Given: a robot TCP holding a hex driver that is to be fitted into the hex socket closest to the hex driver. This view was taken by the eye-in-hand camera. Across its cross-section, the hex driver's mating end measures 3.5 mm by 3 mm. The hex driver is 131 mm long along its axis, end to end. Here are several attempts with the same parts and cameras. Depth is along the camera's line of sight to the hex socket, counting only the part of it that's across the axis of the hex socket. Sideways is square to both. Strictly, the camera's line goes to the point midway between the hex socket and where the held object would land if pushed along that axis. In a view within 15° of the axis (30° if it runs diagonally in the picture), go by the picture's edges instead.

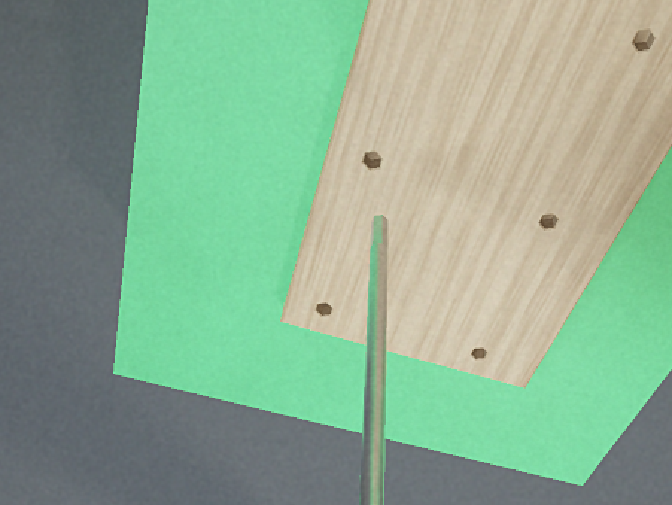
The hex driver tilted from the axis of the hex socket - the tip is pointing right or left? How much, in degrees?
2° left
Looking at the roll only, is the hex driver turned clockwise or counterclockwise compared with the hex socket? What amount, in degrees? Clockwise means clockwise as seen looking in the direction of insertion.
2° clockwise
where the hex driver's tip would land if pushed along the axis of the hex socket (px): (384, 165)
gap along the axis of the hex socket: 0.0220 m

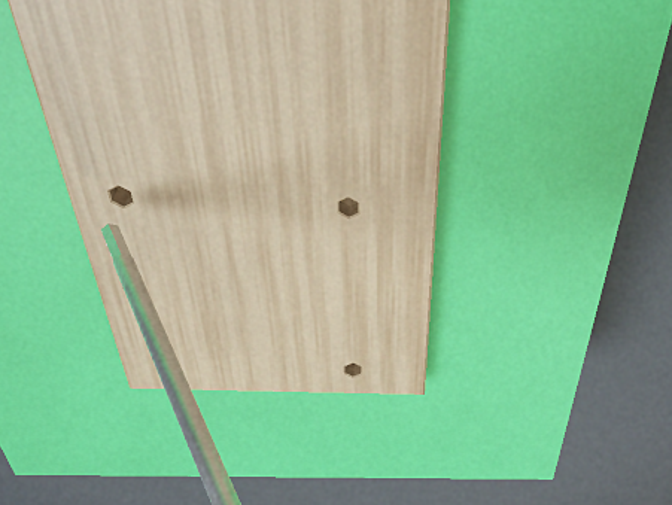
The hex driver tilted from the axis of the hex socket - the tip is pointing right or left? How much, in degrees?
22° left
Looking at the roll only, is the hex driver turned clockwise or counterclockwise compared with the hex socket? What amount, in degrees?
3° counterclockwise
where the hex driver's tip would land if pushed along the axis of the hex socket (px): (122, 202)
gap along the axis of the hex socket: 0.0094 m

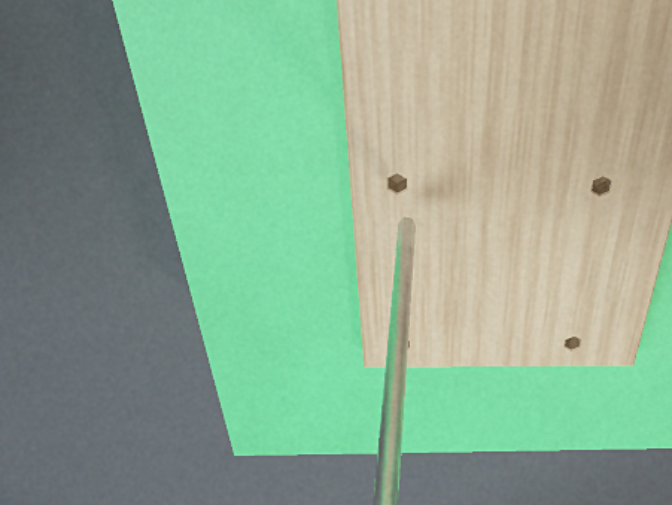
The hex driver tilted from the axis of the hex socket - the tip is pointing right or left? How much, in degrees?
3° right
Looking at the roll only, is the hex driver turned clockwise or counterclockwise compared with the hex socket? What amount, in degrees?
20° counterclockwise
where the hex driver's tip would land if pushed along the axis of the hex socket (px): (406, 198)
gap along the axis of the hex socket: 0.0091 m

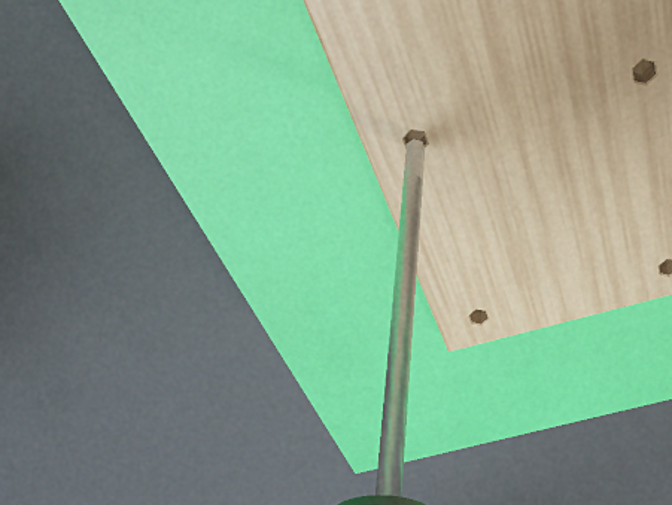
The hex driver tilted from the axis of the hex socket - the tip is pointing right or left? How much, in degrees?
4° right
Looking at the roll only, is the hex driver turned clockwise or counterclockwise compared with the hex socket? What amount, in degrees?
4° clockwise
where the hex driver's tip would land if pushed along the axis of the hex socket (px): (415, 142)
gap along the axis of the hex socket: 0.0016 m

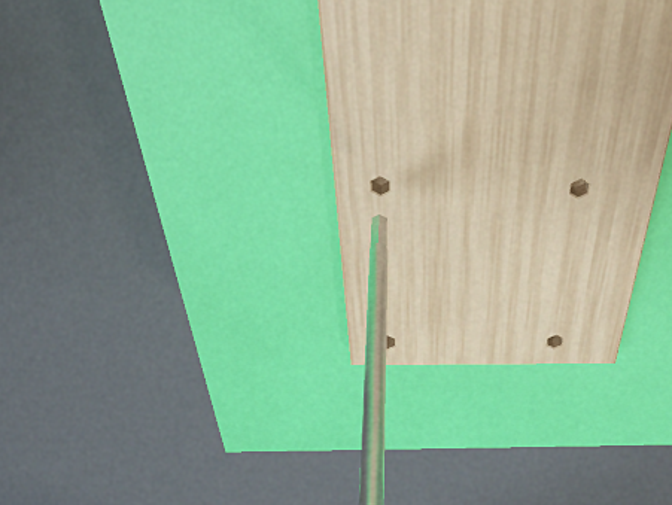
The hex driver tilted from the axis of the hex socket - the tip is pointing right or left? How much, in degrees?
0°
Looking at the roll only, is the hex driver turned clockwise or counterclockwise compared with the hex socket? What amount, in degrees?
0°
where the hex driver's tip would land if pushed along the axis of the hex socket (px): (380, 186)
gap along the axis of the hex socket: 0.0129 m

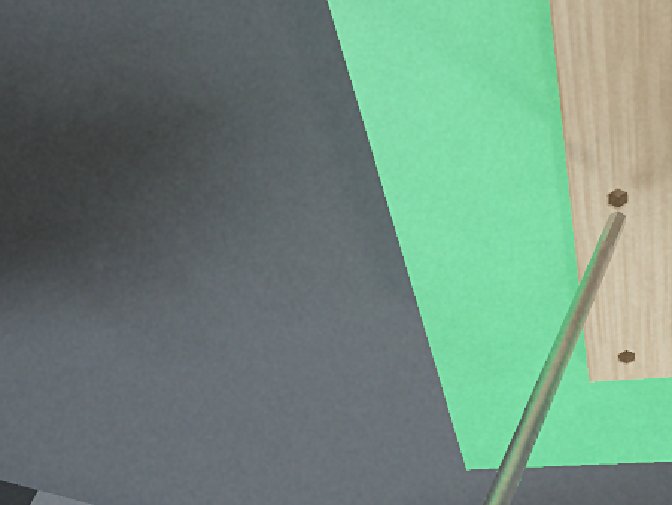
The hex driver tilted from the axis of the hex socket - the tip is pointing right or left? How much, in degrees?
15° right
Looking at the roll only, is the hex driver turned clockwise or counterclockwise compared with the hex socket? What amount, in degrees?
4° clockwise
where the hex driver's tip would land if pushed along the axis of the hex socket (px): (617, 190)
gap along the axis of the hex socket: 0.0095 m

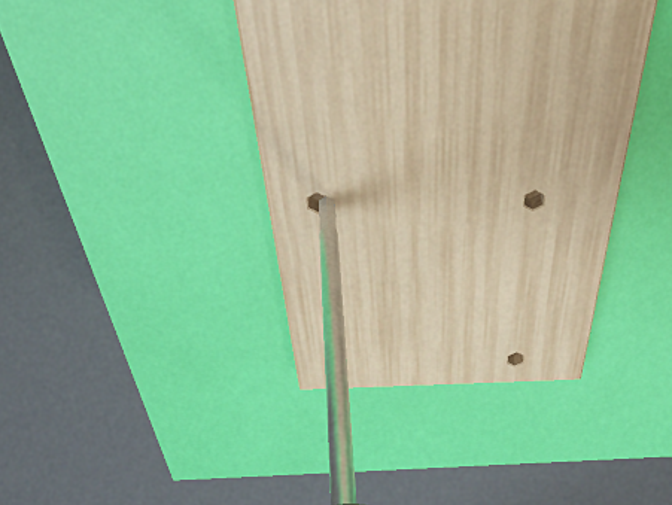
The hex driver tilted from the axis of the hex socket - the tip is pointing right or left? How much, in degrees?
3° left
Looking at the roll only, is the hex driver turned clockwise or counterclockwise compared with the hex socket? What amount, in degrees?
0°
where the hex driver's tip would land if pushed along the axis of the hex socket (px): (326, 202)
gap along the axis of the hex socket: 0.0002 m

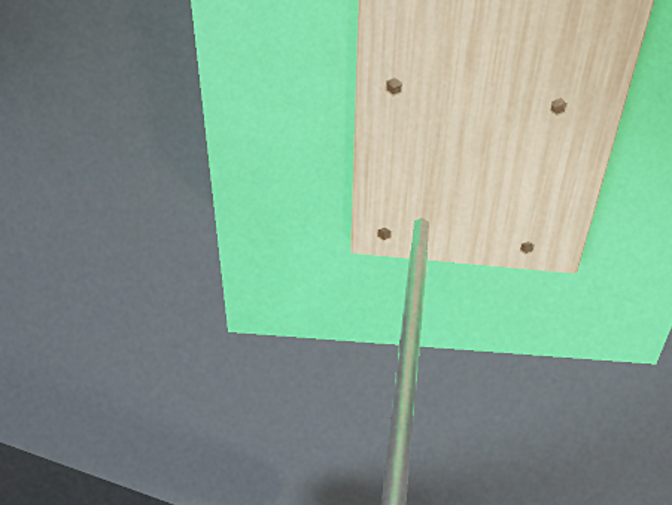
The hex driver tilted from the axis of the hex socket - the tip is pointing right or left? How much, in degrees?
3° right
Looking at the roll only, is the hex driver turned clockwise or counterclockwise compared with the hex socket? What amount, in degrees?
4° counterclockwise
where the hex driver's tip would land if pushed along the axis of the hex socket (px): (421, 88)
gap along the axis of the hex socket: 0.0608 m
